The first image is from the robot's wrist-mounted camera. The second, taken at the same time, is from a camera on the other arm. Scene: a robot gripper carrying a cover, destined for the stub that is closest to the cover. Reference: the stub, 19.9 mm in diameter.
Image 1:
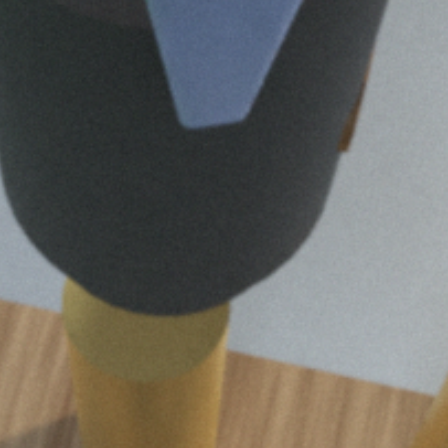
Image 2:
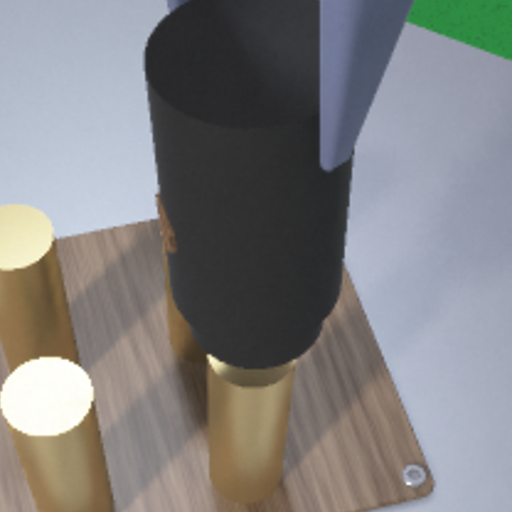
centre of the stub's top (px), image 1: (146,302)
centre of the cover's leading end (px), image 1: (164,194)
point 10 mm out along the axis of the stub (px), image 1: (145,267)
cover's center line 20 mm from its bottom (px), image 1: (169,108)
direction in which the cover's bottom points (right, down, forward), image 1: [-0.02, 0.32, 0.95]
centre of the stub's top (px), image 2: (252,350)
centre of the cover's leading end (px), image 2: (256,315)
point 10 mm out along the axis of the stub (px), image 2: (253,324)
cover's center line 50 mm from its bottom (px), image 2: (253,121)
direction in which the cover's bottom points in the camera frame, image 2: [0.04, 0.53, 0.85]
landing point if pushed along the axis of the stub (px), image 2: (252,367)
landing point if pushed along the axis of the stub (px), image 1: (164,270)
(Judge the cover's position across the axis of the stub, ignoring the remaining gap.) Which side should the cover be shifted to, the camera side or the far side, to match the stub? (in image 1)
The camera side, 4 mm.
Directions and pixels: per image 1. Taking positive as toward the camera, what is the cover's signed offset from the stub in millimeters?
-4 mm
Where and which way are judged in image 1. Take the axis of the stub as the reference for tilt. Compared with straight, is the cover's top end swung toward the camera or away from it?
The top end is swung toward the camera.
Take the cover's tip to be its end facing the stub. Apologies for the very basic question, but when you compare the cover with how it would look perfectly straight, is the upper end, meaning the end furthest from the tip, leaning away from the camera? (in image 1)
No
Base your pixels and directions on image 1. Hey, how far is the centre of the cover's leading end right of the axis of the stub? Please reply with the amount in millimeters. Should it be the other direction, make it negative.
2
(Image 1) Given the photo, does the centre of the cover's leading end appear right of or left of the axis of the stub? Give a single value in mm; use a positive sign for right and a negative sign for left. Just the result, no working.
2
